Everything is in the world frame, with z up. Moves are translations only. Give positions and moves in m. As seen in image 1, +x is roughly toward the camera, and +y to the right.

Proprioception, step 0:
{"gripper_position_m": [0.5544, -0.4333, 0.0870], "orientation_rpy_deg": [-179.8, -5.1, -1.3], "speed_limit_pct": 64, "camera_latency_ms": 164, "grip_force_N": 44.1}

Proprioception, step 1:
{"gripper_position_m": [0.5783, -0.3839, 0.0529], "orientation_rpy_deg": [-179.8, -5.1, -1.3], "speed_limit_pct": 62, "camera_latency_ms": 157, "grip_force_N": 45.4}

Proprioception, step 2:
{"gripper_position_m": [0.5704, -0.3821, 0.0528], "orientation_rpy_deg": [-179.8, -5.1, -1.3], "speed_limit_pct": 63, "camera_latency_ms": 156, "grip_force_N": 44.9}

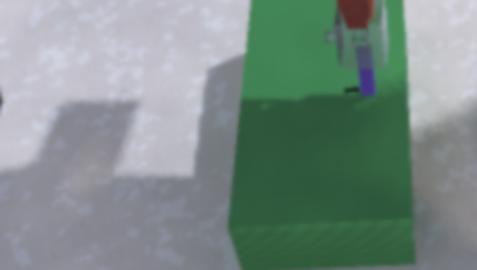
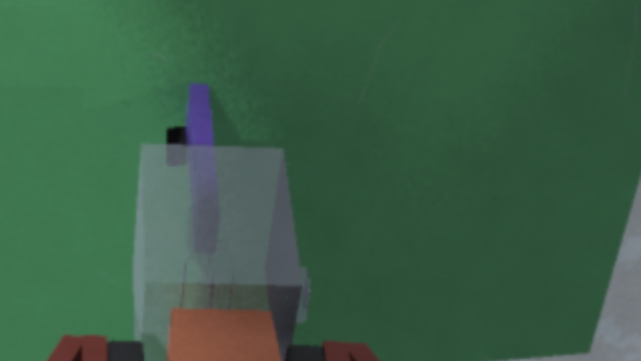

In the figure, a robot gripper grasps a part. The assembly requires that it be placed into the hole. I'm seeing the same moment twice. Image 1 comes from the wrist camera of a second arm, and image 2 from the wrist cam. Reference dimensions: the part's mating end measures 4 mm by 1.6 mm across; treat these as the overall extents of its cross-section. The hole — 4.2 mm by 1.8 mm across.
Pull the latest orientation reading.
[-179.8, -5.1, -1.3]
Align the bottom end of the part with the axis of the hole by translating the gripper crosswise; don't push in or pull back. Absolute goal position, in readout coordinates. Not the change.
[0.5689, -0.3868, 0.0528]
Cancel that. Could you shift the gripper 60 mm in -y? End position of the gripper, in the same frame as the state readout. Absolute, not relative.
[0.5704, -0.4421, 0.0528]
